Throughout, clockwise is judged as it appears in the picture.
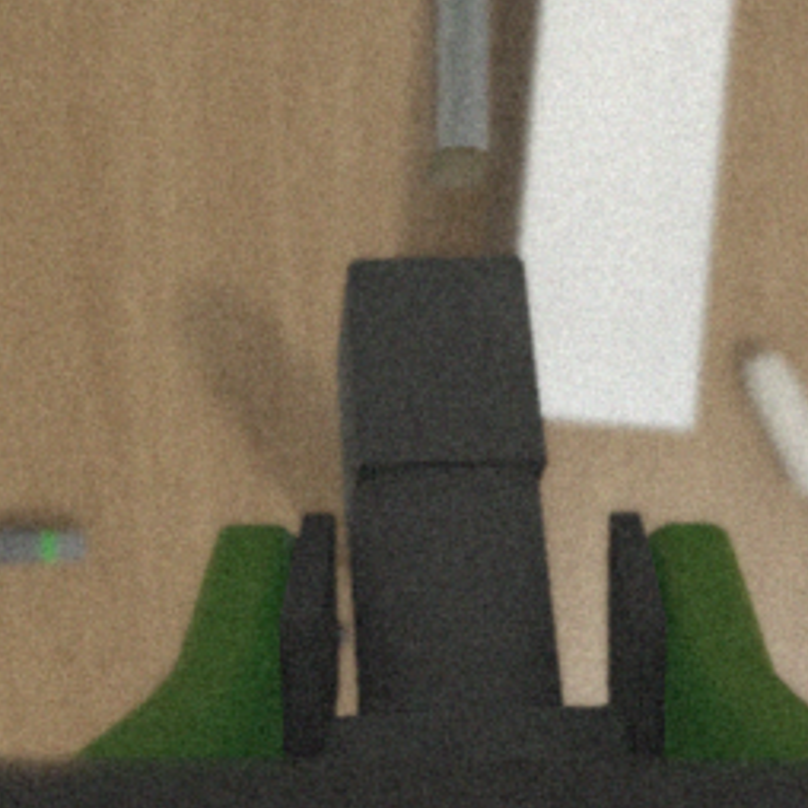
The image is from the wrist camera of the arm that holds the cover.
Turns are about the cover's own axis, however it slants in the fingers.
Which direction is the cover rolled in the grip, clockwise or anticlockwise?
clockwise
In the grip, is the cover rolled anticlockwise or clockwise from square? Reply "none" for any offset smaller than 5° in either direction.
clockwise
